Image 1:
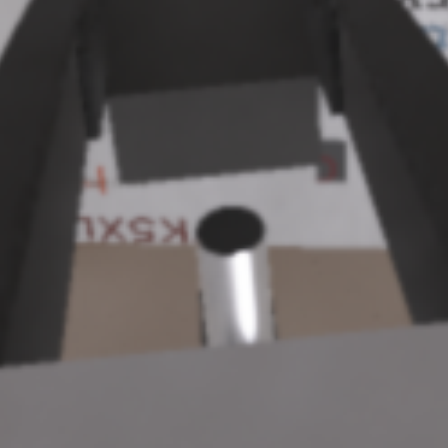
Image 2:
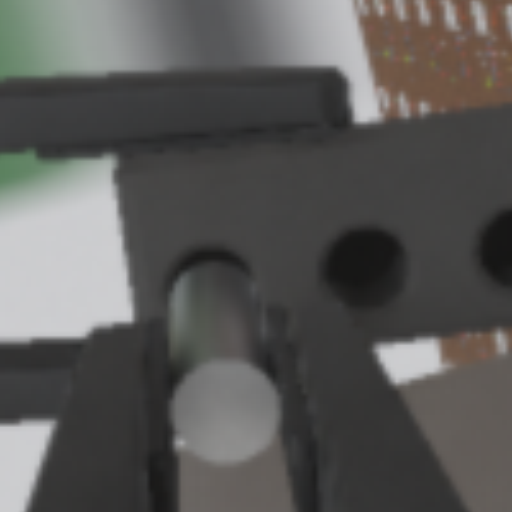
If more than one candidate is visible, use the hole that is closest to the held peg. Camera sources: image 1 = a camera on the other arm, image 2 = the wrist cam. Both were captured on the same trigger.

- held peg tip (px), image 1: x=230, y=230
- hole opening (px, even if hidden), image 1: x=199, y=138
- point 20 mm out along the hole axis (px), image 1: x=210, y=243
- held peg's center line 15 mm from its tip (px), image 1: x=237, y=302
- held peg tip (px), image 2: x=214, y=305
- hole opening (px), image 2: x=213, y=291
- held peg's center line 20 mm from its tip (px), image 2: x=220, y=355
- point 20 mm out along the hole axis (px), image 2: x=218, y=335
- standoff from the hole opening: 17.8 mm
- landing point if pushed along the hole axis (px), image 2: x=210, y=267
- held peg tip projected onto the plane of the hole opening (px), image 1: x=221, y=135
